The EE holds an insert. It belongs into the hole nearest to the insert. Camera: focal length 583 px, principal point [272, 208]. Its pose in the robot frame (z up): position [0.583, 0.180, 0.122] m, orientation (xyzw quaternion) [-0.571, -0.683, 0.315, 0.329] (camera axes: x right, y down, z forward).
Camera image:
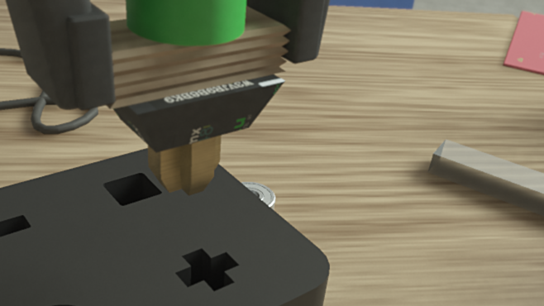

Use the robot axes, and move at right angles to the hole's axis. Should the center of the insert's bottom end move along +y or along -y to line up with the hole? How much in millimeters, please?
+y, 5.9 mm

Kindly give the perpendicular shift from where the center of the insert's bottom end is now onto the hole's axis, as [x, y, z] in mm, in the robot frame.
[-0.7, 5.9, 0.0]

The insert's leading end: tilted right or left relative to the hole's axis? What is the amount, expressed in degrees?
0°

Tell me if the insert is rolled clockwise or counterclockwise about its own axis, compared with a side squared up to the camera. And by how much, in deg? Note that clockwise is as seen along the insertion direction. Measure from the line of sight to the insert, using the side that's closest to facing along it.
counterclockwise, 31°

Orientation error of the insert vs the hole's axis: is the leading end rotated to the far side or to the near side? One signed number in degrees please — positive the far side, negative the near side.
0

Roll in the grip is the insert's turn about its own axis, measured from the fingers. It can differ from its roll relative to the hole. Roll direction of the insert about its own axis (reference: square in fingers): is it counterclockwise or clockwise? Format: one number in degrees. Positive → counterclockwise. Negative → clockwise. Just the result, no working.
0

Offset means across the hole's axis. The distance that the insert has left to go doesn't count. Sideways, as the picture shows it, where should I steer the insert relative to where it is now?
Further right

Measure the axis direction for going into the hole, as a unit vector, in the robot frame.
[0.00, 0.00, -1.00]

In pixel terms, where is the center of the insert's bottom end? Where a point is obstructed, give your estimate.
[184, 182]

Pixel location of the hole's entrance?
[207, 268]

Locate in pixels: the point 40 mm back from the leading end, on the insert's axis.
[186, 7]

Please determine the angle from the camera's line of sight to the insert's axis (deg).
57°

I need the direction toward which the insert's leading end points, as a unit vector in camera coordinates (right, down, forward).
[-0.10, 0.81, 0.58]

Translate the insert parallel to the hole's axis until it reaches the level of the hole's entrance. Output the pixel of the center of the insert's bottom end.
[184, 267]

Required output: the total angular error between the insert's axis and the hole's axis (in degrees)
1°
